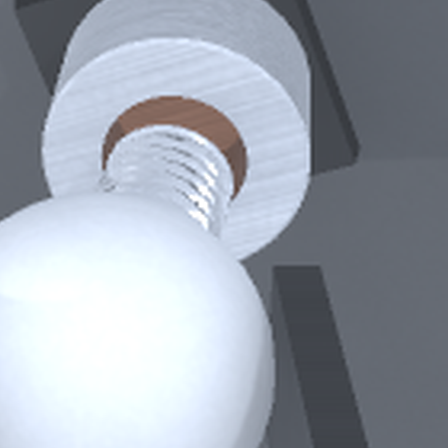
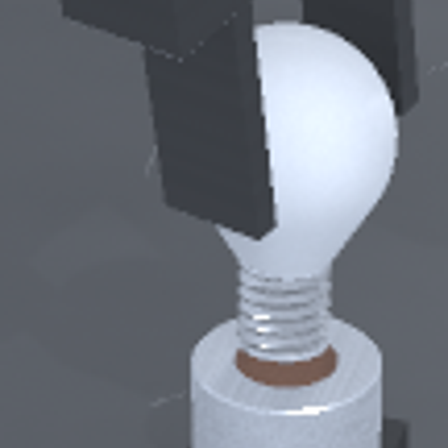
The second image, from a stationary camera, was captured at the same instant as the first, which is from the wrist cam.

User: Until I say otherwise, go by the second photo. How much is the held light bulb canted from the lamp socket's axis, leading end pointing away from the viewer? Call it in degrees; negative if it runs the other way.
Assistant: -8.4

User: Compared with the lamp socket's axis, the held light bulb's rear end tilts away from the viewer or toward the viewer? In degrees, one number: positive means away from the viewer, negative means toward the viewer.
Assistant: 8.4

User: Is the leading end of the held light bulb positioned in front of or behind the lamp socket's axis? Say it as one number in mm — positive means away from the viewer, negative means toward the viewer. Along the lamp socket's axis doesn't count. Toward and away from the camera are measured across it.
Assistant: 0.5
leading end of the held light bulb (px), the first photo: (171, 177)
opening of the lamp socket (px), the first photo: (174, 160)
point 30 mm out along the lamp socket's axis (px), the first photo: (147, 346)
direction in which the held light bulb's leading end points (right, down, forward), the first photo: [0.33, -0.48, 0.81]
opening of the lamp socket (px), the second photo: (286, 359)
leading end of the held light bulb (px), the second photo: (282, 345)
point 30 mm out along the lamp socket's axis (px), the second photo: (286, 149)
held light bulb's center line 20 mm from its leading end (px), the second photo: (286, 196)
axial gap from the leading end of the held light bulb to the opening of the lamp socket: 1.9 mm
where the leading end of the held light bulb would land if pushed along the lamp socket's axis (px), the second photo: (282, 357)
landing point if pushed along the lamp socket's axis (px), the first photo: (172, 167)

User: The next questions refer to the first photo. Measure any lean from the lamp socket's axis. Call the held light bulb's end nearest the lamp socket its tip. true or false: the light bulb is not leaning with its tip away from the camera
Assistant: true
